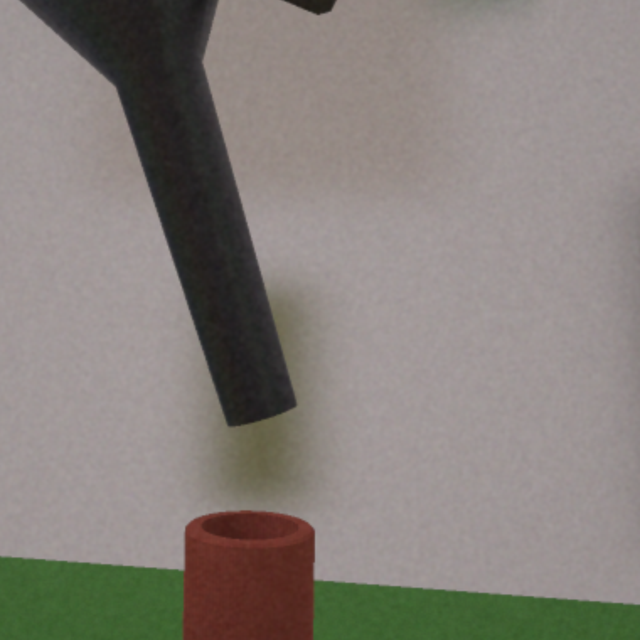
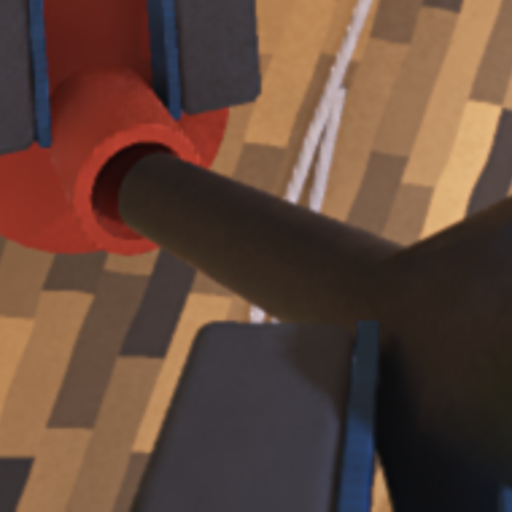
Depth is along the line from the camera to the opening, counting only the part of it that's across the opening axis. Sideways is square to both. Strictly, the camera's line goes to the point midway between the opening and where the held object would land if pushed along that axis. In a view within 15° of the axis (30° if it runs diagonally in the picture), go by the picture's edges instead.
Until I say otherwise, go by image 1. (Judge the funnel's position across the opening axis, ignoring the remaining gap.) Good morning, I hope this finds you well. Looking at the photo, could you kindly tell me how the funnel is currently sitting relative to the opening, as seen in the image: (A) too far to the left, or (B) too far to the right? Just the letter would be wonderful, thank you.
B

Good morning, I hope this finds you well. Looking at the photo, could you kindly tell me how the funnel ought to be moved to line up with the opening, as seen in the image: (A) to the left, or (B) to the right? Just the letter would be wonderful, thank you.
A

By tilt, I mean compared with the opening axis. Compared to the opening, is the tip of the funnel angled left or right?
Right.

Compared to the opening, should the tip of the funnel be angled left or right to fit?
Left.

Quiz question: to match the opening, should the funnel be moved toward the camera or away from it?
Away from it
